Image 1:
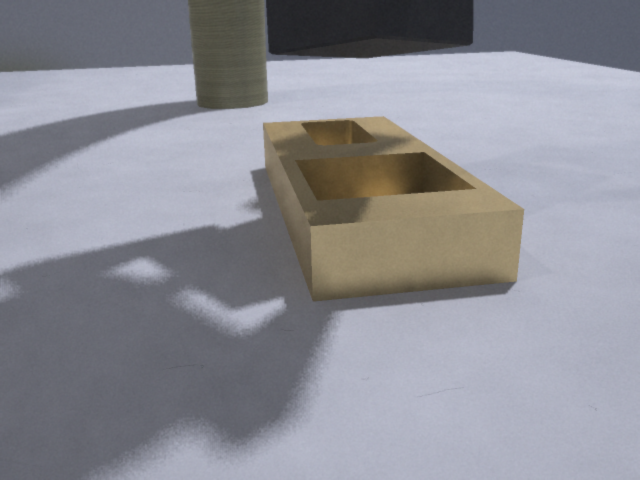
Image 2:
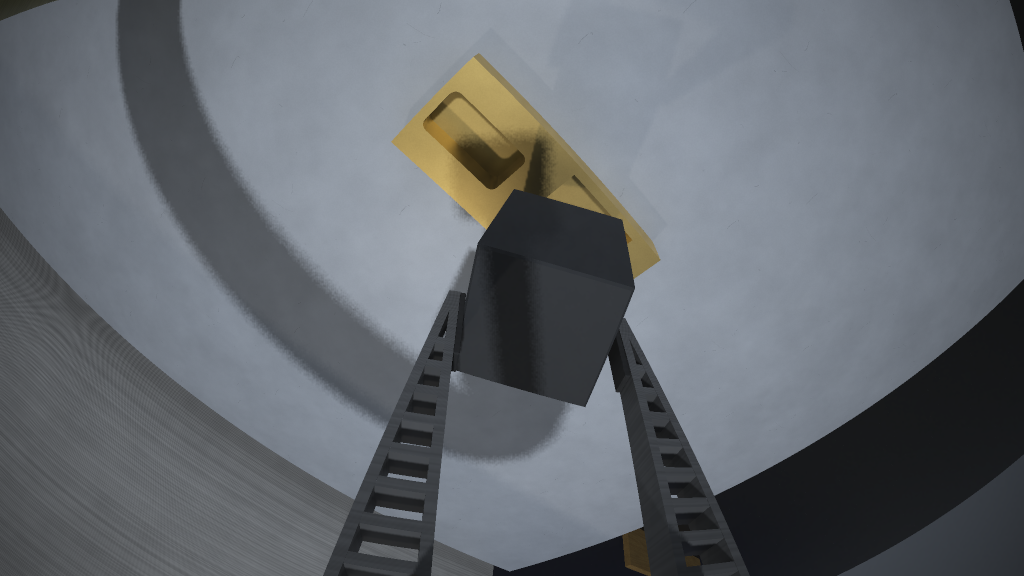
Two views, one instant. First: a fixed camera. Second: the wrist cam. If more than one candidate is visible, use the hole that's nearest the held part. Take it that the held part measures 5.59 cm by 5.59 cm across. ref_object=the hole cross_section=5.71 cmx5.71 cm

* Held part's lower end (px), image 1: [370, 50]
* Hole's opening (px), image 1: [377, 173]
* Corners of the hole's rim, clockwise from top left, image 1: [294, 160], [424, 152], [476, 188], [317, 200]
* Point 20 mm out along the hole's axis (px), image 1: [378, 121]
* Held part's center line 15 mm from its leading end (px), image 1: [369, 9]
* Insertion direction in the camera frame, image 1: [0.02, 0.93, 0.37]
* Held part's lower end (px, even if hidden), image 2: [554, 253]
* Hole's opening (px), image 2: [568, 236]
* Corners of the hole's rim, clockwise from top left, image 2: [503, 233], [574, 174], [632, 240], [563, 290]
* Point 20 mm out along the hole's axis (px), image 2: [570, 252]
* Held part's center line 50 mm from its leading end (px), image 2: [544, 297]
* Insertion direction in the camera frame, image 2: [0.06, -0.56, 0.83]
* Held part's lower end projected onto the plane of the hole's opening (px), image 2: [552, 216]
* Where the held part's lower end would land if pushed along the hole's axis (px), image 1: [369, 162]

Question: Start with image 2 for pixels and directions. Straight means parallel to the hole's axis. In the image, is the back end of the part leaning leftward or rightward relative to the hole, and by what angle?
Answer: Leftward, 5°

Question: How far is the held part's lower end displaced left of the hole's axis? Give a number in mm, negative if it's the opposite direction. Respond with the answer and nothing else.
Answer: 9.1

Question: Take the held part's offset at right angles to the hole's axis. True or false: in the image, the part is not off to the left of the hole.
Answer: False

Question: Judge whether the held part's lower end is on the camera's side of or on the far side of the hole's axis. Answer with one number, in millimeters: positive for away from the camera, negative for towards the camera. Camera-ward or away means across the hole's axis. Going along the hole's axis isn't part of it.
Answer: -14.4

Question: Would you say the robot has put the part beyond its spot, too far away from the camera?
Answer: No

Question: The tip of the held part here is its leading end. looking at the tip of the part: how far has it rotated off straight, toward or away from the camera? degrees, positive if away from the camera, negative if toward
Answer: +9°

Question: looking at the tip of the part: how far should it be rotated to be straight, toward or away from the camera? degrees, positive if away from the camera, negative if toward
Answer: -9°

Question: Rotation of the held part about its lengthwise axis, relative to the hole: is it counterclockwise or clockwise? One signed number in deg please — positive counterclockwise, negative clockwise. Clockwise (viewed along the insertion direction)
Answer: 34

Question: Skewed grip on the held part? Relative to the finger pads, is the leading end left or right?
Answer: Right
